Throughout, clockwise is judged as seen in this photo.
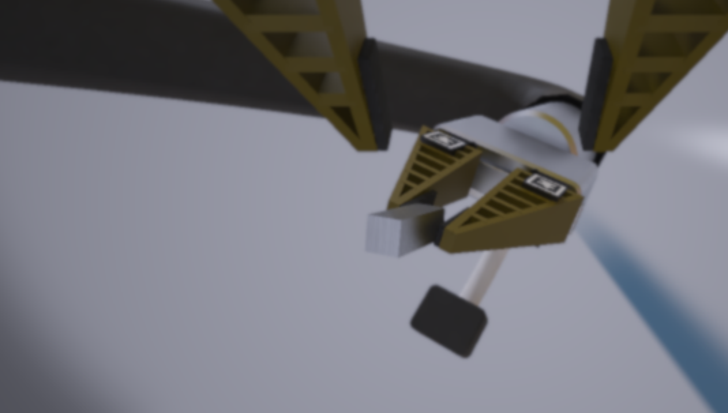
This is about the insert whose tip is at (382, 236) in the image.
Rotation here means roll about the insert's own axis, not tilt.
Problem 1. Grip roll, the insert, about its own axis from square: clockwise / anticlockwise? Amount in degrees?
Anticlockwise, 16 degrees

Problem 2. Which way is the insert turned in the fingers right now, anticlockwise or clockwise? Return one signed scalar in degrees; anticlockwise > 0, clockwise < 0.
16
